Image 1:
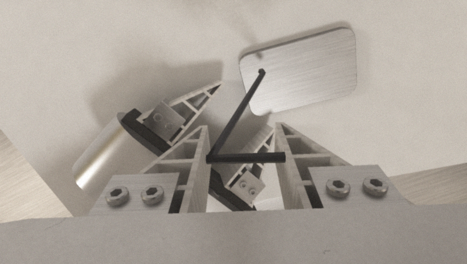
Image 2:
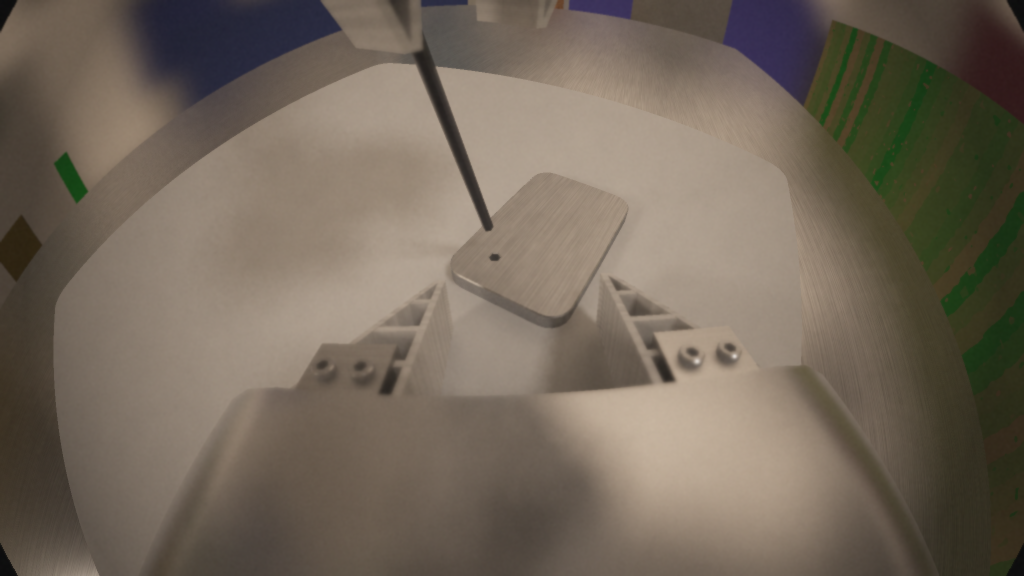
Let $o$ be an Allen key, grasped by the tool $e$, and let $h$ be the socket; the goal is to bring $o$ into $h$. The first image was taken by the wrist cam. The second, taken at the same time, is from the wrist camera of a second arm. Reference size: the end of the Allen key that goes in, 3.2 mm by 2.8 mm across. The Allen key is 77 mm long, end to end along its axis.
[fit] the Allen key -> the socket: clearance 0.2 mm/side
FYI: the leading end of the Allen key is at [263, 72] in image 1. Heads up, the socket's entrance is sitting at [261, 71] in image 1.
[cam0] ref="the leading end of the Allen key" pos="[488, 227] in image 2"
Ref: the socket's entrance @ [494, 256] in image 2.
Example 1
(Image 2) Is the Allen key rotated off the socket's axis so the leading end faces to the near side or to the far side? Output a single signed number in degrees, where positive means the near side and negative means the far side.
-16.7
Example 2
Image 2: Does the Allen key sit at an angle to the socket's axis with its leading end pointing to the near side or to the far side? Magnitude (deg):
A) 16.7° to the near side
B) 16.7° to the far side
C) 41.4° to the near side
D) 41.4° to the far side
B
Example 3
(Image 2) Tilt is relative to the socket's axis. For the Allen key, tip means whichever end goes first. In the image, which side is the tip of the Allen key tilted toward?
Right
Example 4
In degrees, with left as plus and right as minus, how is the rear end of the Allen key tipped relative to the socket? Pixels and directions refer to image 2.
+10.3°
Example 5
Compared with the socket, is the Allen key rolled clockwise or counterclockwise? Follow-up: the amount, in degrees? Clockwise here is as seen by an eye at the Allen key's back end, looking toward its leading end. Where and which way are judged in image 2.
Can't tell exactly from this view: somewhere between 24.0° clockwise and 9.0° counterclockwise. I'd look again from closer, or from another side.
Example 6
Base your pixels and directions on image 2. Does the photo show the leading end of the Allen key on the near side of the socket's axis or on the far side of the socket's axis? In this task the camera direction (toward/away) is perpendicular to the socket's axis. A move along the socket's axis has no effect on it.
Far side
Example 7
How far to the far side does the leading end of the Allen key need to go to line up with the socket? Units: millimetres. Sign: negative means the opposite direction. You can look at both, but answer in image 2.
-1.9
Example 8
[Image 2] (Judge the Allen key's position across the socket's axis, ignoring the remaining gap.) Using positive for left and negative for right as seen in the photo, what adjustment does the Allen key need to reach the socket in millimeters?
-1.6 mm
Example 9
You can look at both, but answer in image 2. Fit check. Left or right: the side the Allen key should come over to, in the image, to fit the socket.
Right
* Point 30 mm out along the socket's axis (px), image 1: [266, 89]
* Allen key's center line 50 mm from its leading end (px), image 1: [234, 119]
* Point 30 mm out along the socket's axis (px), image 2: [493, 174]
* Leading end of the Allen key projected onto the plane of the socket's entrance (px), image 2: [489, 252]
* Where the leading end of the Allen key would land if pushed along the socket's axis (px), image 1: [261, 67]
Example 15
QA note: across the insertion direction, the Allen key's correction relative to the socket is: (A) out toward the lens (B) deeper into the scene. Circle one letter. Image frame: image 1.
B
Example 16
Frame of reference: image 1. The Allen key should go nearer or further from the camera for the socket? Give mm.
Further, 2.4 mm.
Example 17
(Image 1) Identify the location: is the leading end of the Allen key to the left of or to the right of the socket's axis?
Right
